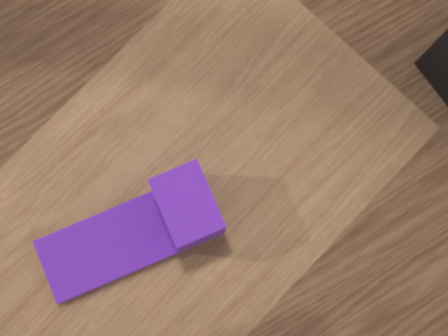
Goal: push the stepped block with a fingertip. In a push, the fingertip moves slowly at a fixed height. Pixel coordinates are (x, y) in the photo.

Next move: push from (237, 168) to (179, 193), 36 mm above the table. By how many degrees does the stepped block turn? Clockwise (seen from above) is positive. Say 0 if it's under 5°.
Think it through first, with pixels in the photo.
In the photo, it goes mostly left.
The center of mass is at (161, 220).
The push's line passes above the center of mass.
Pushing left, above the center of mass, turns it counterclockwise.
Answer: -8
